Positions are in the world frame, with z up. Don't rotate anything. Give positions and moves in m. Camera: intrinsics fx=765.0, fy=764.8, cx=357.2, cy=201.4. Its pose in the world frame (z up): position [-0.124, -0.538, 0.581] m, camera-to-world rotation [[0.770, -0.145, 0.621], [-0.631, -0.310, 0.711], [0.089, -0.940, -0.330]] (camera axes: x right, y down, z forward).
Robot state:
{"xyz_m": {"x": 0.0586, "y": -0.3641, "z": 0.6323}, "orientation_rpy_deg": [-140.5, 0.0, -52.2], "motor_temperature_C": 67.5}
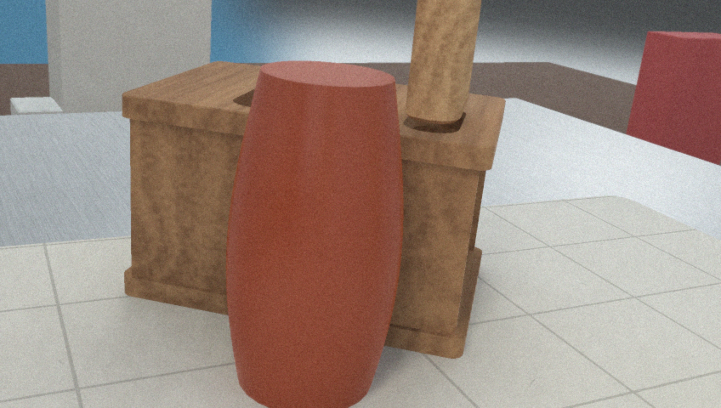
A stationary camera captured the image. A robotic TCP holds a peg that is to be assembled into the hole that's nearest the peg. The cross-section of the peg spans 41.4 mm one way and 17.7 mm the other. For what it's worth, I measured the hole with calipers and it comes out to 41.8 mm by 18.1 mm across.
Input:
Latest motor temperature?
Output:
67.5 C
